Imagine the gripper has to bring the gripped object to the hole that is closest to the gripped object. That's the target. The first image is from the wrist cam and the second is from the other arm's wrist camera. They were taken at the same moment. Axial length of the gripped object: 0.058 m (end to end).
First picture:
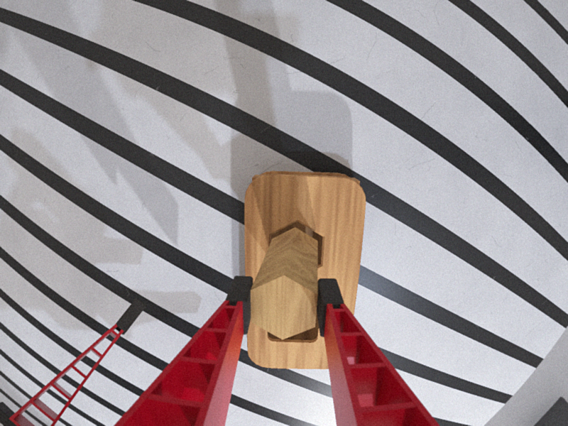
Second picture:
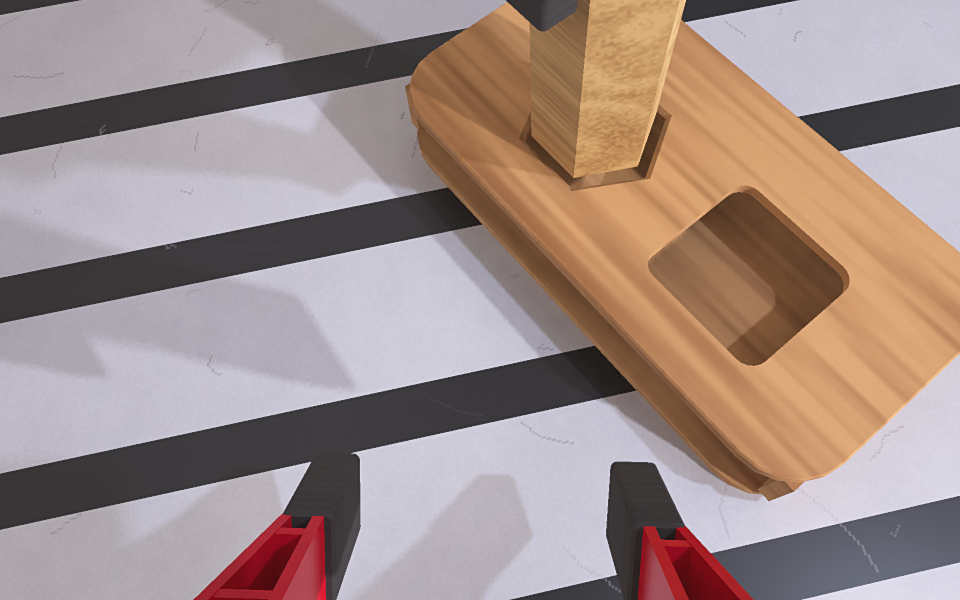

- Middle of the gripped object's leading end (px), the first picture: (294, 252)
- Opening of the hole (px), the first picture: (296, 250)
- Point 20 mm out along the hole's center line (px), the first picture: (296, 265)
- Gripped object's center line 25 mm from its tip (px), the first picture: (290, 271)
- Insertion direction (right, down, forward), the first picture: [0.04, -0.22, 0.97]
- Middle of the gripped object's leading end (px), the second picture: (593, 124)
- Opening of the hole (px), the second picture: (595, 127)
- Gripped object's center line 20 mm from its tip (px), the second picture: (601, 65)
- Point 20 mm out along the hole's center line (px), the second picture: (607, 65)
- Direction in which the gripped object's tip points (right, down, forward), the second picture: [0.07, 0.33, 0.94]
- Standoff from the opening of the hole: 2 mm
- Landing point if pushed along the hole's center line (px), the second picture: (592, 130)
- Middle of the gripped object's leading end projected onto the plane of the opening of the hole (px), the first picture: (294, 250)
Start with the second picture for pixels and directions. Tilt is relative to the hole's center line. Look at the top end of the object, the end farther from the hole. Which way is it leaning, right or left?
Left
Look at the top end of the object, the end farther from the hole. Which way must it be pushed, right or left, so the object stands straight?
Right
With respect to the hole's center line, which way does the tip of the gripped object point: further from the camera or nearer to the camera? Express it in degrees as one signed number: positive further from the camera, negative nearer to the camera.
3.2
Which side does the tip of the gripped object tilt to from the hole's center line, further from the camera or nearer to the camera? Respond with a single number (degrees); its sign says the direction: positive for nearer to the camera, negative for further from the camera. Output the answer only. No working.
-3.2
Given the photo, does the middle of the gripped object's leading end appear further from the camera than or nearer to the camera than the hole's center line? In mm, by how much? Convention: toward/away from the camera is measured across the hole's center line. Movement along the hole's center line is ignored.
Nearer, 1 mm
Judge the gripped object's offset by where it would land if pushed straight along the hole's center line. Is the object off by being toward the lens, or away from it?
Toward the lens, 1 mm.
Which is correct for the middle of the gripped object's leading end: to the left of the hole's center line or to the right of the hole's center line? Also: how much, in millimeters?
0 mm
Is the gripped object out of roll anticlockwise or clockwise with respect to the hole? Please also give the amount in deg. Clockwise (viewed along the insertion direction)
0.0 degrees
